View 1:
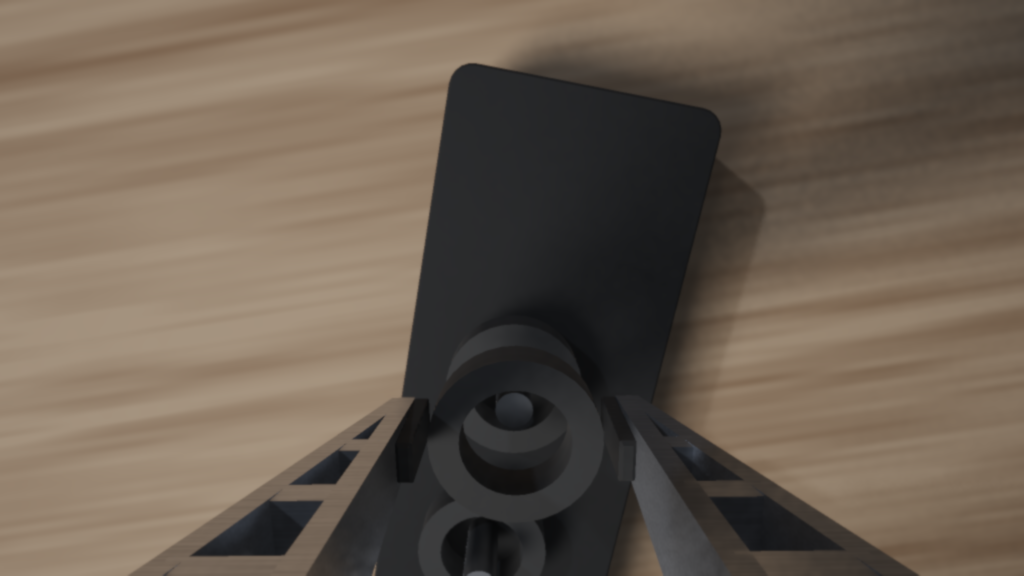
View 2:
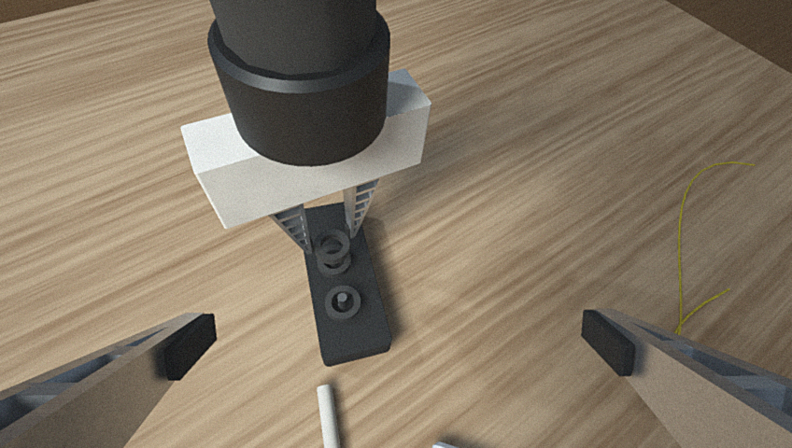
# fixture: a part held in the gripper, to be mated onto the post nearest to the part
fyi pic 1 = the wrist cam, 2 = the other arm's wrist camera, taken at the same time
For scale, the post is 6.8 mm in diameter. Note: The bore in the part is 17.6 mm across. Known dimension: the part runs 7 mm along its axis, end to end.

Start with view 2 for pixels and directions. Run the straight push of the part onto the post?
Yes. It's lined up and straight, so guide it straight on.
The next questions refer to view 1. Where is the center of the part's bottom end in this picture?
[515, 422]
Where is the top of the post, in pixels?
[514, 410]
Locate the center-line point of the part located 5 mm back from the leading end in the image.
[515, 437]
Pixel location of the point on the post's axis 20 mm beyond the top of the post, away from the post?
[514, 471]
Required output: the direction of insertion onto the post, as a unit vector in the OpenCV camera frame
[0.00, -0.20, 0.98]
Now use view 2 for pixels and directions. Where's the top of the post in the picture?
[333, 253]
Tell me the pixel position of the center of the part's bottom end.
[332, 248]
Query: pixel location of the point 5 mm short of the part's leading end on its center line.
[331, 245]
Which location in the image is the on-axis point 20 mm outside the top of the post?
[331, 241]
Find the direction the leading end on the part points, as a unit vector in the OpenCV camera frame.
[-0.07, 0.53, 0.84]
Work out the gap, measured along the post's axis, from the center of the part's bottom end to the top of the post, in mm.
6.5 mm
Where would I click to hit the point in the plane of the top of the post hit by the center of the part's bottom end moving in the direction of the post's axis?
[332, 252]
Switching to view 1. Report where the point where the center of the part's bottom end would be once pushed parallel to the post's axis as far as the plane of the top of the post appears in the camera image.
[515, 405]
